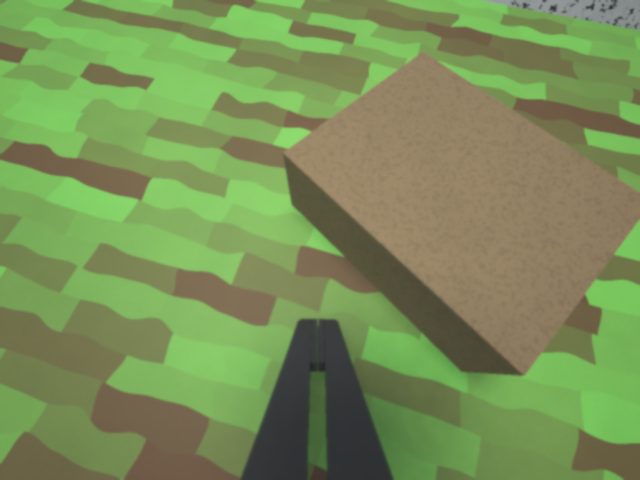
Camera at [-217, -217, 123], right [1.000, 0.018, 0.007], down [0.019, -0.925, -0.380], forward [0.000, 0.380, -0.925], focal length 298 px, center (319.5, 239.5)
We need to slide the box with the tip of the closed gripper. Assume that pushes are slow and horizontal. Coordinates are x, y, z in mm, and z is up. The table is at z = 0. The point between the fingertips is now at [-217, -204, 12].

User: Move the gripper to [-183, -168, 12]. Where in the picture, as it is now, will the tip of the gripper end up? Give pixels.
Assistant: [405, 231]

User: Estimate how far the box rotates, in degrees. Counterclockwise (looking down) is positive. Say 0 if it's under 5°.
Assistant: 0

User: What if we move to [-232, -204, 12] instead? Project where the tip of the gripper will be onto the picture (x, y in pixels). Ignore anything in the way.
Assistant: [278, 322]

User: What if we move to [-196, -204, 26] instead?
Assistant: [385, 319]

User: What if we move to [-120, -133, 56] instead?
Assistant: [634, 78]
